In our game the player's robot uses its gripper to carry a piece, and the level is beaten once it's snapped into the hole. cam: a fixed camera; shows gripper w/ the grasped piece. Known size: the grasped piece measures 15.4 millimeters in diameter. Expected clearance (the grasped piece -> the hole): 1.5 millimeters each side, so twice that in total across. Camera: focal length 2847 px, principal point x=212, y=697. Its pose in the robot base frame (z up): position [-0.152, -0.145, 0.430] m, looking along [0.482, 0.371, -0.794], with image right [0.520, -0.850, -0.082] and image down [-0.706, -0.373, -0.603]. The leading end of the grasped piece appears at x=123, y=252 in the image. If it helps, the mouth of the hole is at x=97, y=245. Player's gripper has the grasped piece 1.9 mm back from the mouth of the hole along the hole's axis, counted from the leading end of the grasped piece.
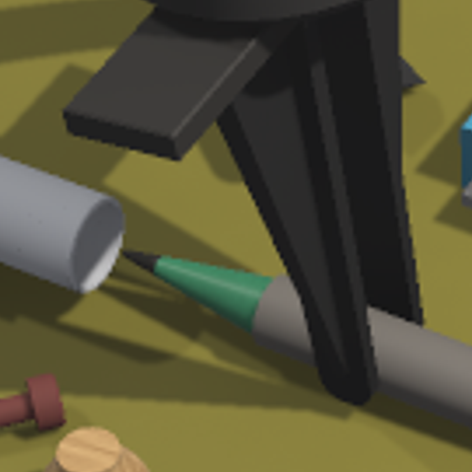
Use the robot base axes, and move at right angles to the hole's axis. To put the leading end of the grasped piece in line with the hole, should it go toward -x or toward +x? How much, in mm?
-x, 6.0 mm
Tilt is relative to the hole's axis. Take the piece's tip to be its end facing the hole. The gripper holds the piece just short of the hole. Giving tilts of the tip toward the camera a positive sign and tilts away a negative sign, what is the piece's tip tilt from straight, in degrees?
+2°
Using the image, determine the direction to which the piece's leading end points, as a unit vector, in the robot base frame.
[-0.02, 1.00, 0.04]
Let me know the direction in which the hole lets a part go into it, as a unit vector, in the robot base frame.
[0.00, 1.00, 0.00]
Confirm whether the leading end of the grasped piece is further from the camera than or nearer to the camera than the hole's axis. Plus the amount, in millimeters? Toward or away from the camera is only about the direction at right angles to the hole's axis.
further, 8.7 mm
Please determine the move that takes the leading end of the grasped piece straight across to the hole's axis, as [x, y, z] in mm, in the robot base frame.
[-6.0, 0.0, 6.4]
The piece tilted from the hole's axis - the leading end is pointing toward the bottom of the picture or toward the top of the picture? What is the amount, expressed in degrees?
0°
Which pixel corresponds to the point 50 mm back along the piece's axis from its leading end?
x=332, y=333
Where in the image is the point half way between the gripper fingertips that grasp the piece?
x=375, y=368
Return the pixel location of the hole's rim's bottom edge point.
x=82, y=287
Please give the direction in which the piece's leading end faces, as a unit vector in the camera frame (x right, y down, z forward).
[-0.86, -0.38, 0.33]
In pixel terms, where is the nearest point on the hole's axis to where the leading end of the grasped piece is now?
x=105, y=248
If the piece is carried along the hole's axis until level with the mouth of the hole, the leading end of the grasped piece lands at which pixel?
x=116, y=249
